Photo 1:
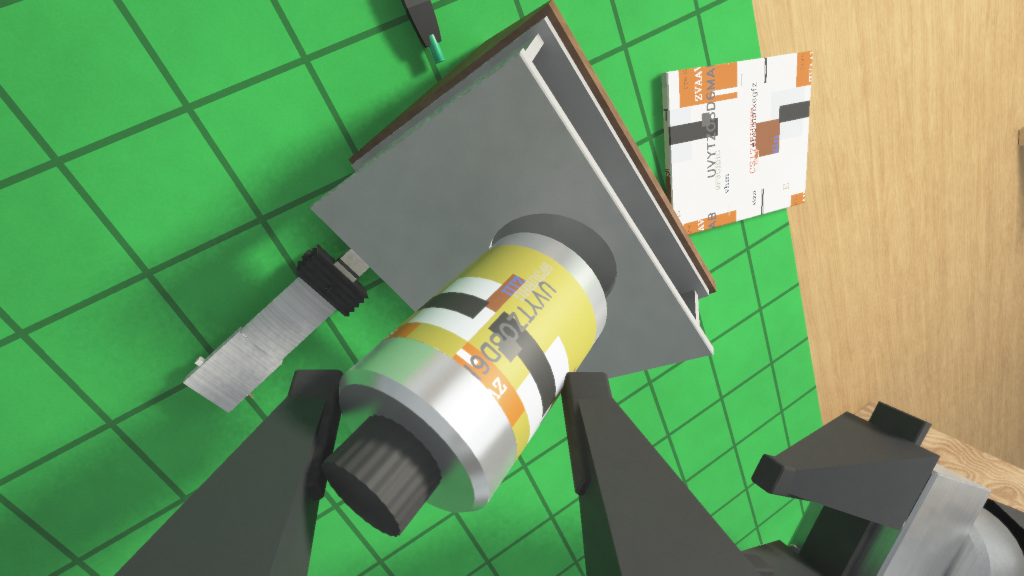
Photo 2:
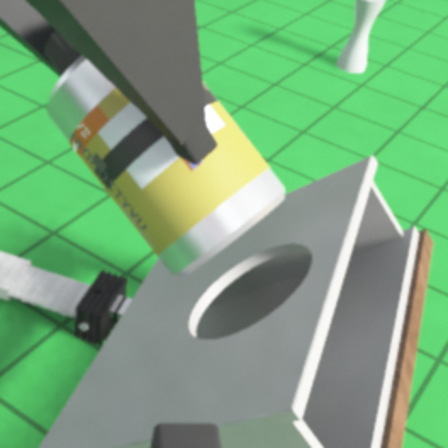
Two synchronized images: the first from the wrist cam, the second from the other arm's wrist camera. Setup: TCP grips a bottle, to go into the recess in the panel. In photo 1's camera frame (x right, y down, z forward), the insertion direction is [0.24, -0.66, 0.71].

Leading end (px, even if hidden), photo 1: (545,290)
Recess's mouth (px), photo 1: (550,268)
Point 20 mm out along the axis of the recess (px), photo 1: (537,312)
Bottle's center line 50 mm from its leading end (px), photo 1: (436,413)
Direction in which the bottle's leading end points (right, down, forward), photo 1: [0.52, -0.53, 0.67]
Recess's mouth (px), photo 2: (248,289)
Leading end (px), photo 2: (232,238)
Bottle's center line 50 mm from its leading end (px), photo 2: (122,96)
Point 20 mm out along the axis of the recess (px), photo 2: (209,236)
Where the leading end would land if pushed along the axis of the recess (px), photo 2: (261,279)
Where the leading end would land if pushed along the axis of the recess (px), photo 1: (554,257)
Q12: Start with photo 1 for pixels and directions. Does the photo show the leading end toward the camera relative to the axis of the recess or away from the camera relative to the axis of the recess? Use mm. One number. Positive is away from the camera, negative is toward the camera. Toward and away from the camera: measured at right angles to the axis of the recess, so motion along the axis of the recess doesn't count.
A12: -4.8
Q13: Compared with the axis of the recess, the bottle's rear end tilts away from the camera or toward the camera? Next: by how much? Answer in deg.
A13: Toward, 1°
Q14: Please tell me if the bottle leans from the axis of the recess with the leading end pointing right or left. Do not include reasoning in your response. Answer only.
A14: Right
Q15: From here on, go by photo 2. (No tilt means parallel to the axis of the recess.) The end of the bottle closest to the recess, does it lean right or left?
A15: It leans right.
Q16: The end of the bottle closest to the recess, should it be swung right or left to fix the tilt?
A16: It should be swung left.
